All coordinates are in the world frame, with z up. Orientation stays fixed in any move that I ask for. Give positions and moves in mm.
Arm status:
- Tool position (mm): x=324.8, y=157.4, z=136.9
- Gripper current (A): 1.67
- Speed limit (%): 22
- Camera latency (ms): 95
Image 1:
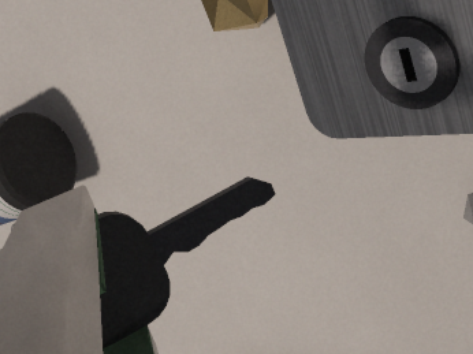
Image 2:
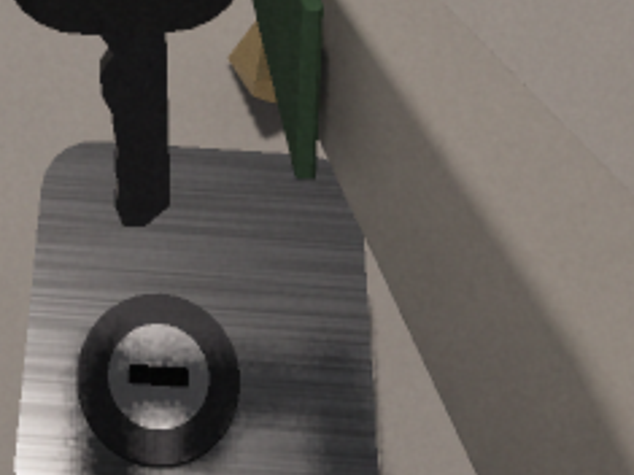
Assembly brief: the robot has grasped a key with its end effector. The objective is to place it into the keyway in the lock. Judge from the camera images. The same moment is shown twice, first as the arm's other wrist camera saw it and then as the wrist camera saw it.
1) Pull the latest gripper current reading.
1.67 A
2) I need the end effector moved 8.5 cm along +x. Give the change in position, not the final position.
x=85.0, y=0.0, z=0.0
